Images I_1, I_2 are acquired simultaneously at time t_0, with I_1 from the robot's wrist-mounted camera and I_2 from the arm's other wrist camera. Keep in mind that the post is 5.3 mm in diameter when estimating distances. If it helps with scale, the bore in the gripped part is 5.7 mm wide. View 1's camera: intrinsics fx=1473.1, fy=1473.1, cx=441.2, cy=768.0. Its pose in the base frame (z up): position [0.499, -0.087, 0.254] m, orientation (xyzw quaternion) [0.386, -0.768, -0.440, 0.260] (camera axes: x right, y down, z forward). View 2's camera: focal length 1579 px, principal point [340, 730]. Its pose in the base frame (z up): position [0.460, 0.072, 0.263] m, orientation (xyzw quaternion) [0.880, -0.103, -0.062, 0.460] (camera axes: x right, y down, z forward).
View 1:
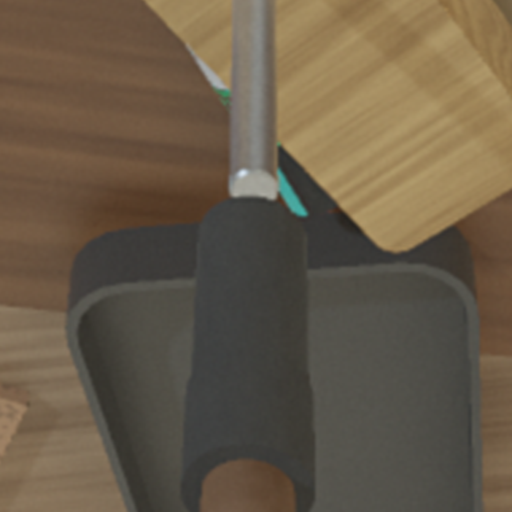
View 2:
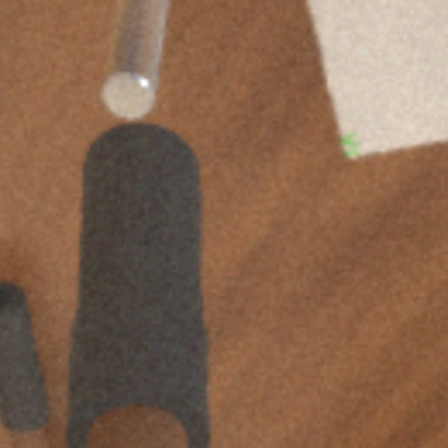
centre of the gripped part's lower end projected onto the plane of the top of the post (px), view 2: [150, 107]
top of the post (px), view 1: [254, 191]
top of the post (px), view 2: [128, 98]
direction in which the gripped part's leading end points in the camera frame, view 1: [-0.06, -0.84, 0.55]
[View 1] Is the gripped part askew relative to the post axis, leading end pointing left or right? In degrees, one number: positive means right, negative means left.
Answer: 1
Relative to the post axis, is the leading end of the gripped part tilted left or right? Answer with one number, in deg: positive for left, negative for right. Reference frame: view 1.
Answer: -1
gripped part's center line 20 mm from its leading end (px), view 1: [250, 373]
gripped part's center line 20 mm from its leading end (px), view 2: [140, 313]
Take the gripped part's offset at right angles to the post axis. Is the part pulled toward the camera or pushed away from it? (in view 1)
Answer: pulled
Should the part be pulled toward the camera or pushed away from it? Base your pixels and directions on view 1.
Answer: pushed
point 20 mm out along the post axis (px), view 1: [253, 326]
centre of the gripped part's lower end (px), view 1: [252, 240]
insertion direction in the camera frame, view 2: [0.01, -0.82, 0.57]
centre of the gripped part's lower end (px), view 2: [142, 170]
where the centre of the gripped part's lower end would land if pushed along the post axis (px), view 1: [252, 172]
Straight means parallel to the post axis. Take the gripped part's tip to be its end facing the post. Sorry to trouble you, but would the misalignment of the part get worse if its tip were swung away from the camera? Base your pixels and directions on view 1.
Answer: Yes
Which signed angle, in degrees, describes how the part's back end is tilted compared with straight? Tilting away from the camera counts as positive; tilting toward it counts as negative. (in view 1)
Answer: -4°
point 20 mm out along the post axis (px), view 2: [108, 226]
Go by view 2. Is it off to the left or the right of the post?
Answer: right
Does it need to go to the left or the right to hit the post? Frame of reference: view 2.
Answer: left
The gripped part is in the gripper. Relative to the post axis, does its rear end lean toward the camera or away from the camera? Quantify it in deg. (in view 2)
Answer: 1° away
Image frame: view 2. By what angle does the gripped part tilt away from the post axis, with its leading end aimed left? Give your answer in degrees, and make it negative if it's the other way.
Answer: 4
